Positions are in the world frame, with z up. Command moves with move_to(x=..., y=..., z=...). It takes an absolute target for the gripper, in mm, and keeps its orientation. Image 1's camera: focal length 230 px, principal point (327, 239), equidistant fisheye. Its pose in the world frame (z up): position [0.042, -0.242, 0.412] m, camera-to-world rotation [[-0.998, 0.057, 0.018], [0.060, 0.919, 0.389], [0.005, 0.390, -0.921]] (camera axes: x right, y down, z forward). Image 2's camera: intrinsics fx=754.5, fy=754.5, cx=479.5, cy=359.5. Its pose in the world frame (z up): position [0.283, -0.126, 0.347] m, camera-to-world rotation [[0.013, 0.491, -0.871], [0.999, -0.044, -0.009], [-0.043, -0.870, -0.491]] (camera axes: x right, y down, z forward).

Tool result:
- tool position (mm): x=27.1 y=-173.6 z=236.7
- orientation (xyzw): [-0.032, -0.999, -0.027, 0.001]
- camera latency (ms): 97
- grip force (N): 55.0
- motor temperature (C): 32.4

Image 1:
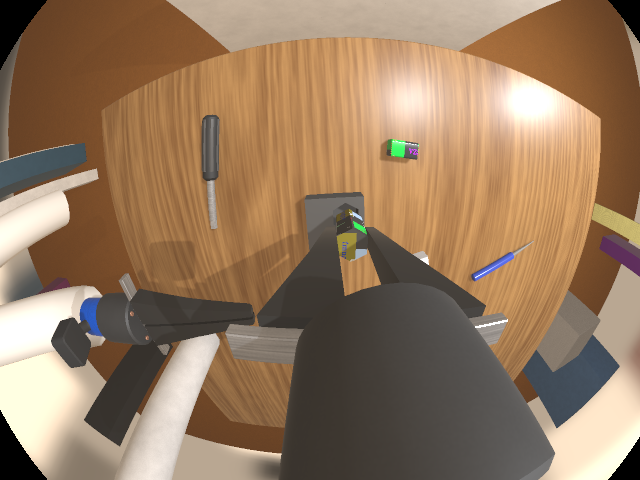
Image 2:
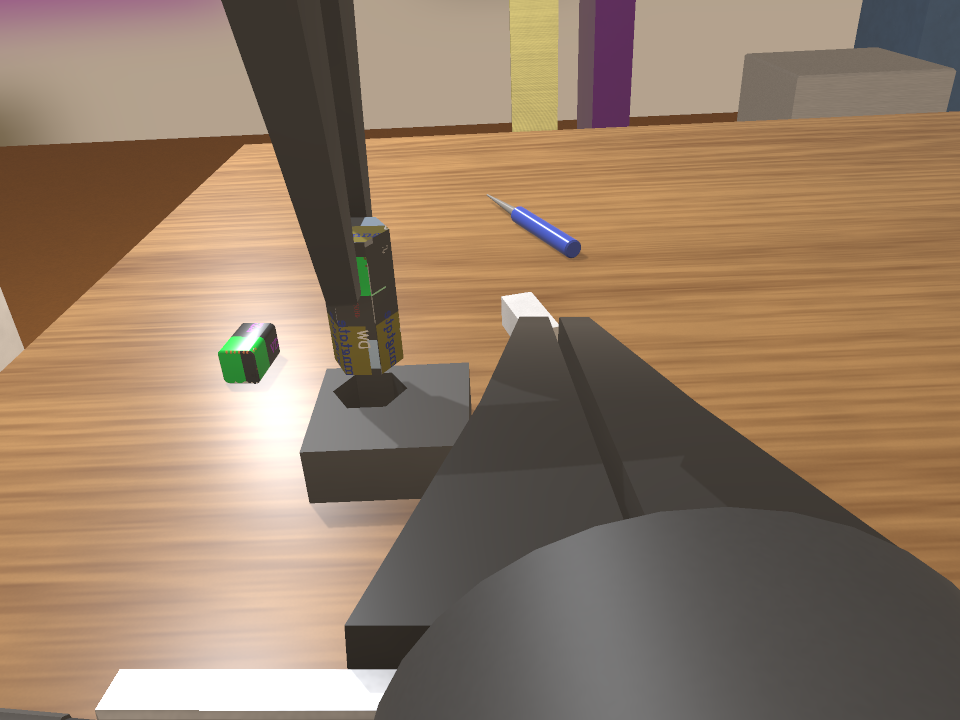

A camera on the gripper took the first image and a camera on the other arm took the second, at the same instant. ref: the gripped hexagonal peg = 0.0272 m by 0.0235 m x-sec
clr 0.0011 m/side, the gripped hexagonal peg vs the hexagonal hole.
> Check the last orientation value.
[-0.032, -0.999, -0.027, 0.001]

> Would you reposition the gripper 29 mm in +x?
move_to(x=56.1, y=-173.6, z=236.7)
